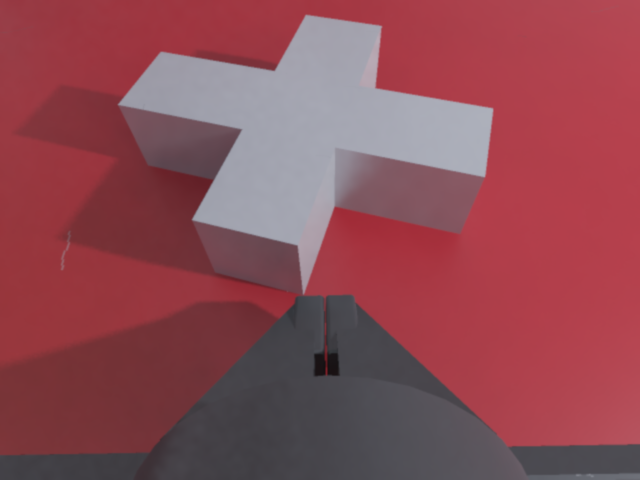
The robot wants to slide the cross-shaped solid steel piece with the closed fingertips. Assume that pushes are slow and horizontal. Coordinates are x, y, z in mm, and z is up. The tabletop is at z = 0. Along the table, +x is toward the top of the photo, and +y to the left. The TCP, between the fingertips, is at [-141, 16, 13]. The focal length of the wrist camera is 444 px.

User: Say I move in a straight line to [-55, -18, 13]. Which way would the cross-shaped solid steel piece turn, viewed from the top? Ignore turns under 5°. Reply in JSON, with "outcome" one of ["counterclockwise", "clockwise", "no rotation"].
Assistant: {"outcome": "counterclockwise"}

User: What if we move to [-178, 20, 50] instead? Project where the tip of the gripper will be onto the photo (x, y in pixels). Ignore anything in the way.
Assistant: [294, 441]

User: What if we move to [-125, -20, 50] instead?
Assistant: [488, 174]

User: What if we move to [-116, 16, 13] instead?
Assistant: [324, 234]
